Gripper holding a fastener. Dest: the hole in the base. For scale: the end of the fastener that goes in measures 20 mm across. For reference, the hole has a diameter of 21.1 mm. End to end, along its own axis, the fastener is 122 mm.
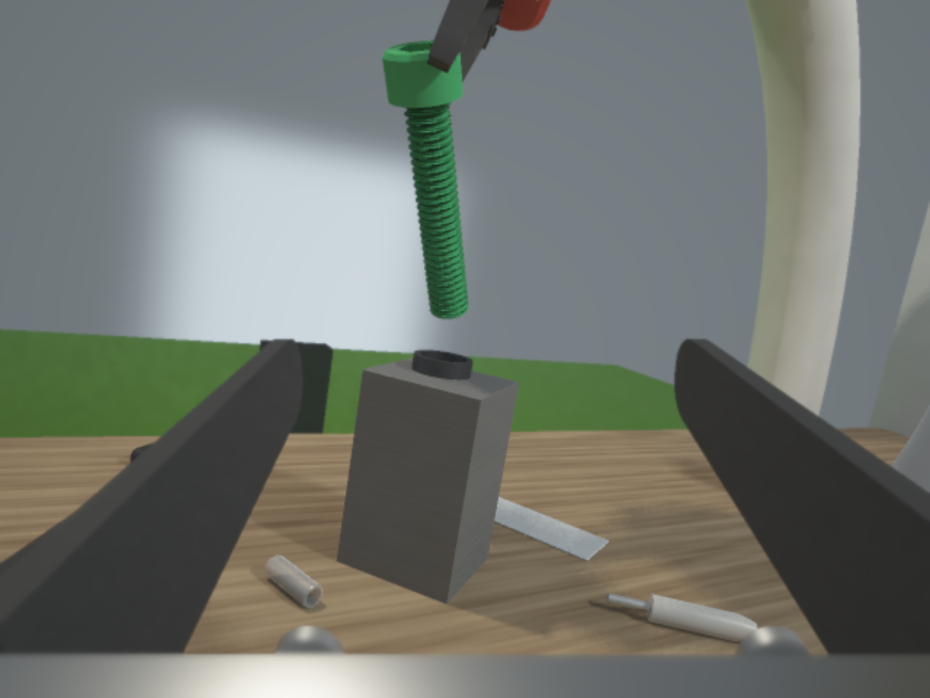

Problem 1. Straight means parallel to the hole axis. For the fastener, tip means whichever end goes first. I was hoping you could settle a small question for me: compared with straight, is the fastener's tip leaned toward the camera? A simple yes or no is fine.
No

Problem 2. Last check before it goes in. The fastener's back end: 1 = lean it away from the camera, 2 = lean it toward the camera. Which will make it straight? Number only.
1

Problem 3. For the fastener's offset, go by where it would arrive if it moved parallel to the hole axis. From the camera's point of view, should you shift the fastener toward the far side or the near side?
The near side

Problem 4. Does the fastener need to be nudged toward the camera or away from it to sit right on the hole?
Toward it

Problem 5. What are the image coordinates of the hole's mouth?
(443, 356)

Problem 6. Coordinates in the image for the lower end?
(449, 309)

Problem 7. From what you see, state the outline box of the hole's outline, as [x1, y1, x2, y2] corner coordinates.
[419, 350, 467, 362]

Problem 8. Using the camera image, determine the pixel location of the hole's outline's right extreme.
(467, 360)

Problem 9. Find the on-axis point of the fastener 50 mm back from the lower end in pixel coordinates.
(439, 217)

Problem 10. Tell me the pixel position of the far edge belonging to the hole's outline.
(444, 352)

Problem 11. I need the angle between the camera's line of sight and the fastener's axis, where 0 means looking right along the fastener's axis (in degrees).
59°

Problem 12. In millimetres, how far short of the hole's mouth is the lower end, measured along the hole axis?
15.0 mm
